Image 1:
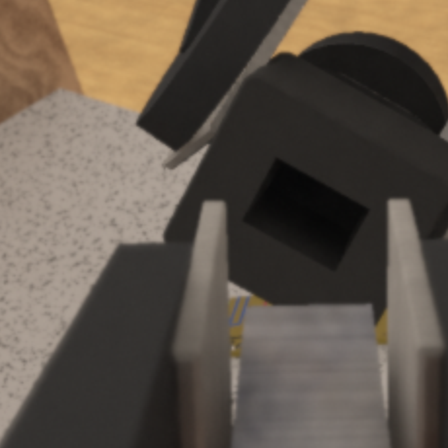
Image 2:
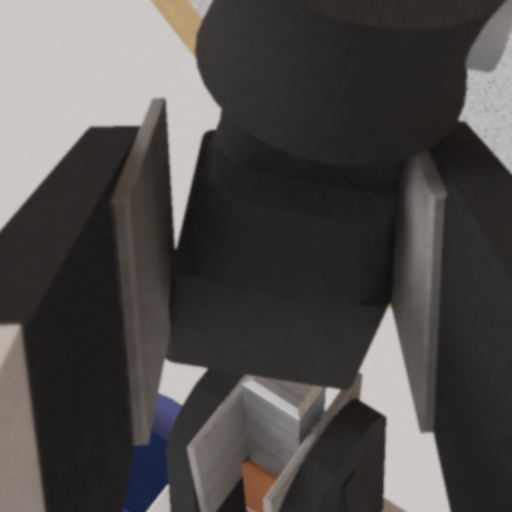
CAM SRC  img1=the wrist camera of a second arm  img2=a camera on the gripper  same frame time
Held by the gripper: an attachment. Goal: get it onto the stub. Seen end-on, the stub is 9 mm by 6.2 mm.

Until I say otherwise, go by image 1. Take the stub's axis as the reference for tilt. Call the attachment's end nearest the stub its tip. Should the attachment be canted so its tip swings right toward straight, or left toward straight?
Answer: Right
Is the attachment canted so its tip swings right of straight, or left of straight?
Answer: Left
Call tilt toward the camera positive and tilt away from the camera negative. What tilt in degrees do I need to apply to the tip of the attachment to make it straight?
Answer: -5°
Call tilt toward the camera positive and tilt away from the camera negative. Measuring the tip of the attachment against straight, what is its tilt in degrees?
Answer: +5°
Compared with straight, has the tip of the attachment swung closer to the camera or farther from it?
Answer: closer
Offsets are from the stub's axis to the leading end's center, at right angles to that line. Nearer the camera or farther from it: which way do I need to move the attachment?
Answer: Farther from it.
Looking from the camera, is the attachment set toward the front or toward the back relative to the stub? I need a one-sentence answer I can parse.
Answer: It is set toward the front.
